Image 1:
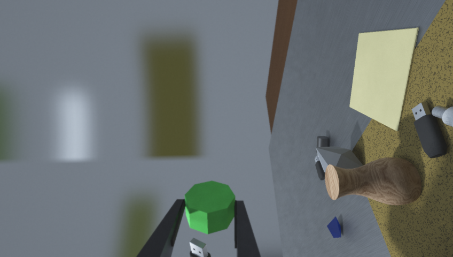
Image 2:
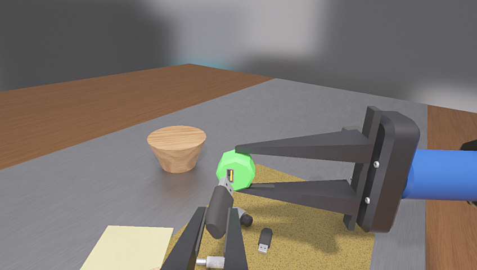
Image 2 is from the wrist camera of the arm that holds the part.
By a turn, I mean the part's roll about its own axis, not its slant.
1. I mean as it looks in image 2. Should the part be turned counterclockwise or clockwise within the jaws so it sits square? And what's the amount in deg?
clockwise, 30.8 degrees
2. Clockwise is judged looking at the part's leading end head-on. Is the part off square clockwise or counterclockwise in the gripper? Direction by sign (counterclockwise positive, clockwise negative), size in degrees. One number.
-30.8
